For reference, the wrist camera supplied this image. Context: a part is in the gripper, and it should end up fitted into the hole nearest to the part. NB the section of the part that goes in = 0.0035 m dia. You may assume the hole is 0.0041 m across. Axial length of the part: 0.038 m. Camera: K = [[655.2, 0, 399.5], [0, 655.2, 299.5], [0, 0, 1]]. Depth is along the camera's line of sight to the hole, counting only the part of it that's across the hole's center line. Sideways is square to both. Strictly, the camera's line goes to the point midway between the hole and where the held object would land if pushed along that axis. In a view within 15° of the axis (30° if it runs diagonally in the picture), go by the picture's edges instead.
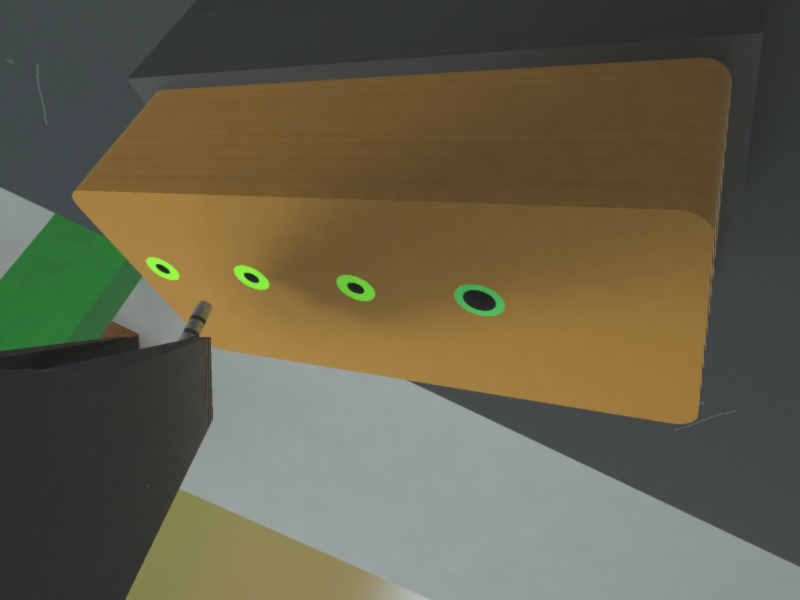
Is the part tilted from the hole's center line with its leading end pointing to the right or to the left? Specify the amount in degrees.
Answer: 5 degrees left
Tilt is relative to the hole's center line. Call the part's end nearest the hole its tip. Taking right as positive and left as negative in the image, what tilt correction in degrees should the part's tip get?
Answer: 5°
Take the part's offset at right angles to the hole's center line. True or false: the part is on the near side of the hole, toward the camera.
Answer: True
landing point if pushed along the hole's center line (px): [231, 262]
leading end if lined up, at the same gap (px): [227, 319]
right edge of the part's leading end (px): [211, 305]
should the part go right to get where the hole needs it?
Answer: yes
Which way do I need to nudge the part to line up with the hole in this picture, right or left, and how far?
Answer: Right, 5.8 mm
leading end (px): [206, 303]
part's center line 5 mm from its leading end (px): [197, 322]
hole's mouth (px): [251, 277]
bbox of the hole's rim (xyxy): [243, 272, 259, 283]
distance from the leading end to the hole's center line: 6.1 mm
